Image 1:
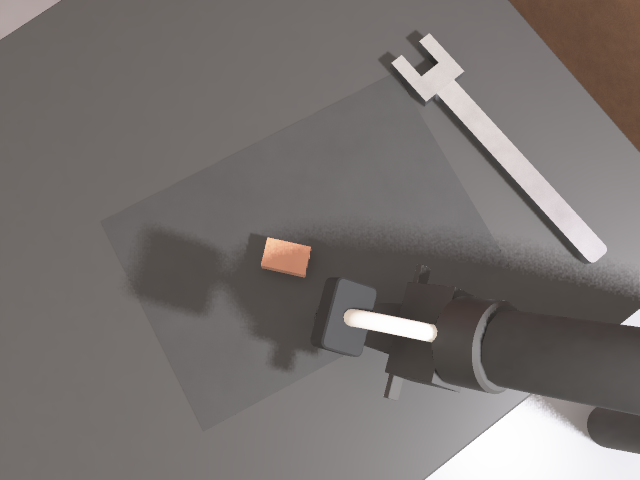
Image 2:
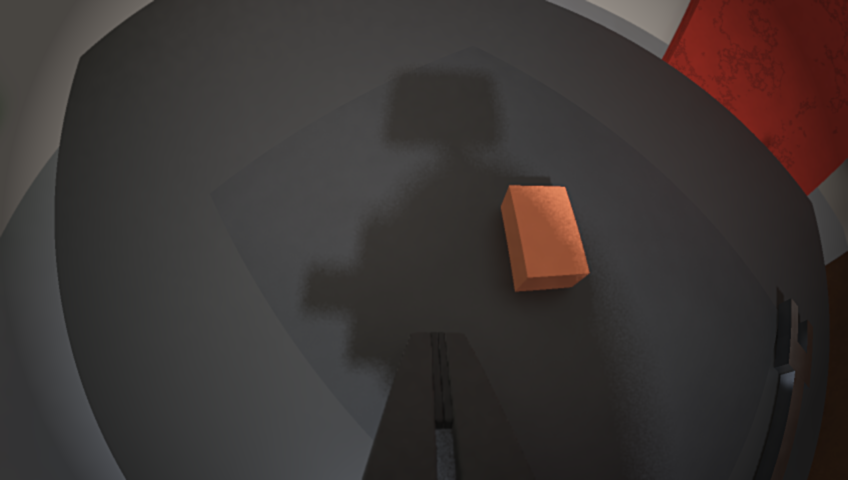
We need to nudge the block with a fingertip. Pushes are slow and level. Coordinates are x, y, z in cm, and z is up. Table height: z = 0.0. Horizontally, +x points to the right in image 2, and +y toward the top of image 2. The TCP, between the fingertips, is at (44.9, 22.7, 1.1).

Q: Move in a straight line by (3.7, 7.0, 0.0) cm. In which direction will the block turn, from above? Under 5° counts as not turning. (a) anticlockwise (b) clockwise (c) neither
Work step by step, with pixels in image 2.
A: The push goes from (437, 336) to (510, 186).
In image 2, it goes mostly up.
The center of mass is at (542, 236).
The push's line passes left of the center of mass.
Pushing up, left of the center of mass, turns it clockwise.
Answer: b

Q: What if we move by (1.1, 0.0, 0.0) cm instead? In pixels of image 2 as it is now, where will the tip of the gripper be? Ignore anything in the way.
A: (467, 335)

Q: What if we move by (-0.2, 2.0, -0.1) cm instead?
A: (430, 285)

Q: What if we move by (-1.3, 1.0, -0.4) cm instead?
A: (403, 313)

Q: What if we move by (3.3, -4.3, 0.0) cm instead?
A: (528, 443)
